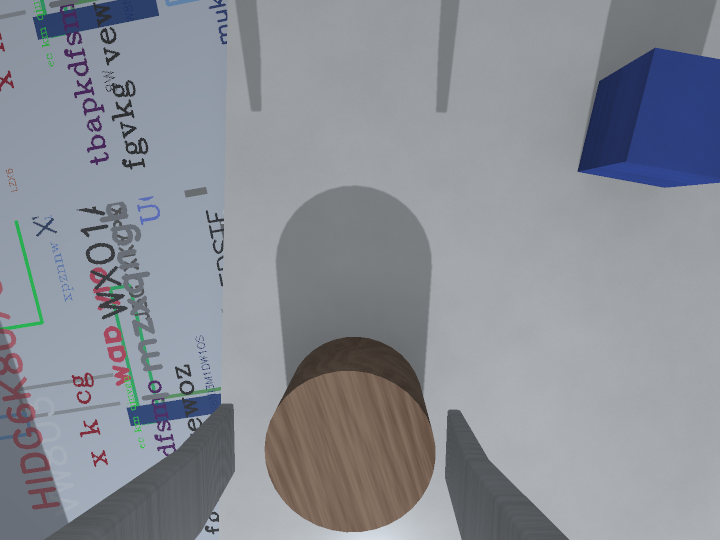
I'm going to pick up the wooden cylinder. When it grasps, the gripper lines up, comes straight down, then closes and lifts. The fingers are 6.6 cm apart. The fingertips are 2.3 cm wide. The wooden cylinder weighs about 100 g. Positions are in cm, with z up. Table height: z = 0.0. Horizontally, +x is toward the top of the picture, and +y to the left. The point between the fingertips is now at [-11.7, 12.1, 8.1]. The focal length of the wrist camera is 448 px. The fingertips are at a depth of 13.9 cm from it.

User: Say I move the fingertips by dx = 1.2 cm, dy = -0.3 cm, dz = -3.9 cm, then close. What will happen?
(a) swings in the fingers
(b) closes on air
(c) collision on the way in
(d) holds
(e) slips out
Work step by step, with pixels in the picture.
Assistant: Open fingertips: [272, 360] and [439, 364]
Their height above the table: 4.2 cm
Way in: clear.
The fingers overlap it by 0.6 cm from their tips.
They meet a corner or a slope.
That's too steep for friction to hold.
Answer: e

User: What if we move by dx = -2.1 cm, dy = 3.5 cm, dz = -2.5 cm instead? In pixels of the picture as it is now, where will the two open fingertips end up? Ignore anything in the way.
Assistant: [163, 458] and [338, 463]

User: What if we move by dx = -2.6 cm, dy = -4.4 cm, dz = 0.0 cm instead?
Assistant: [374, 517] and [586, 525]

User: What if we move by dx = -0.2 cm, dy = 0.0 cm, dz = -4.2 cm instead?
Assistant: [266, 391] and [429, 396]

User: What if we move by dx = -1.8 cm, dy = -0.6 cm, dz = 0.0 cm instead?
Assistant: [254, 491] and [463, 498]
